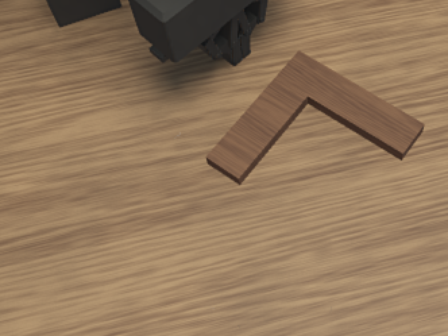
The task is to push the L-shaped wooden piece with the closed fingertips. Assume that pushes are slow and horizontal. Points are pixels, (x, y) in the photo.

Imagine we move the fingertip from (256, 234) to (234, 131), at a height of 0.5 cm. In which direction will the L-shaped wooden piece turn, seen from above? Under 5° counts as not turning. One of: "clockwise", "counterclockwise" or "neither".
clockwise
